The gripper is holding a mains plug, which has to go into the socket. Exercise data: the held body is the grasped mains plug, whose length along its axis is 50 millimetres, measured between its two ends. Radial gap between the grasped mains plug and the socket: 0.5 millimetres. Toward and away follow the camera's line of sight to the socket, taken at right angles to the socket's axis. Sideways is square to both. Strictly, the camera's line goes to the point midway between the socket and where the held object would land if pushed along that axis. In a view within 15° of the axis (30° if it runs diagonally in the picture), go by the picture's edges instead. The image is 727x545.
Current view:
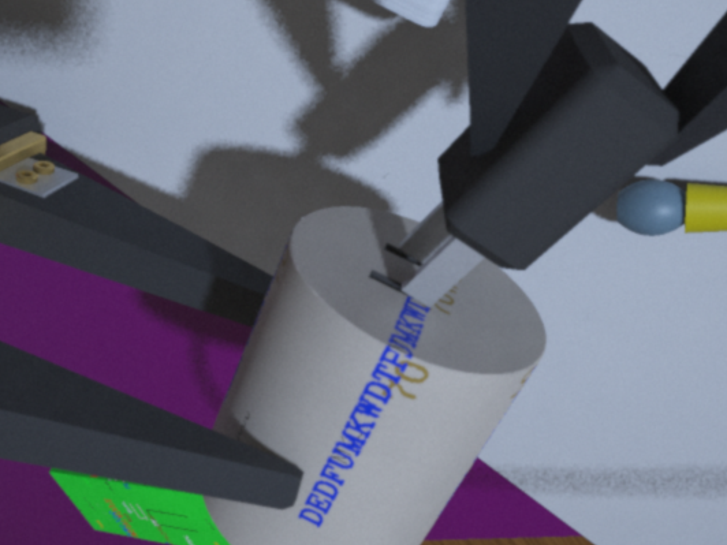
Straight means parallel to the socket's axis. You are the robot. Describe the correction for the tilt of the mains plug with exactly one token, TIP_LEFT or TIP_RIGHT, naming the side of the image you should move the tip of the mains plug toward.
TIP_RIGHT

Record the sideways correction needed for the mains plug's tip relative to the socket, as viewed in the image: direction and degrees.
Right, 17°

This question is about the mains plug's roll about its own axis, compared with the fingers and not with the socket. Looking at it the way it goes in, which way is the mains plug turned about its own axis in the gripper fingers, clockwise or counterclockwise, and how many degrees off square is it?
4° clockwise

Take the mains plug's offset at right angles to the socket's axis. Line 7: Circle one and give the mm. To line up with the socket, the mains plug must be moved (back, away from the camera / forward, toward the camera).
Back, away from the camera, 3.1 mm

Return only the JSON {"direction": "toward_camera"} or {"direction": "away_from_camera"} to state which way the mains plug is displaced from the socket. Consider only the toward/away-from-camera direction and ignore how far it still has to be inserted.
{"direction": "toward_camera"}

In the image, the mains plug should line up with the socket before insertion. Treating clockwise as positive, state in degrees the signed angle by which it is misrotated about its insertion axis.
-17°

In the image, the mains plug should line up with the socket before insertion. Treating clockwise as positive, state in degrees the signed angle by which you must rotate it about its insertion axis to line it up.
+17°

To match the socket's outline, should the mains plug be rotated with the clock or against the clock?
with

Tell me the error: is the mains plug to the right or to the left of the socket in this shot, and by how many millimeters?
To the right, 3.0 millimeters

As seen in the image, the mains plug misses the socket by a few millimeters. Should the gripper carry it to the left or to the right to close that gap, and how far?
To the left, 3.0 mm

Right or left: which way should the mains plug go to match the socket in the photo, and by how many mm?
Left, 3.0 mm
